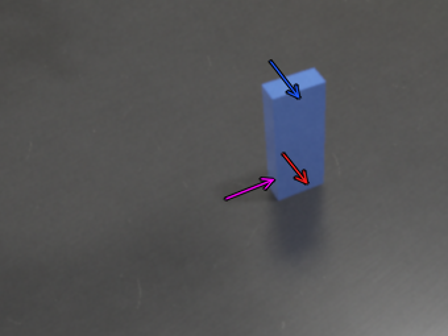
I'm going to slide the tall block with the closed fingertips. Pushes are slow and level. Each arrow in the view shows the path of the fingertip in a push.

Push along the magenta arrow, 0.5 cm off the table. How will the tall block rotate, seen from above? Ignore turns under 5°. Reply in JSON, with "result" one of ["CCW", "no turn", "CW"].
{"result": "CW"}
